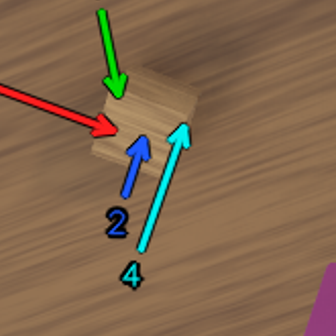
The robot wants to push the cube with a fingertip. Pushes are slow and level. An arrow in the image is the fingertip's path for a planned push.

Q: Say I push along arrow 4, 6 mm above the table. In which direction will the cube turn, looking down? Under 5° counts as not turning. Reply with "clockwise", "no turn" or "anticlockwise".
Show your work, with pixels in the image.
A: The push goes from (141, 249) to (184, 127).
In the image, it goes mostly up.
The center of mass is at (148, 120). Projected to the push's height, it's at (152, 114).
The push's line passes right of the center of mass.
Pushing up, right of the center of mass, turns it counterclockwise.
Answer: anticlockwise
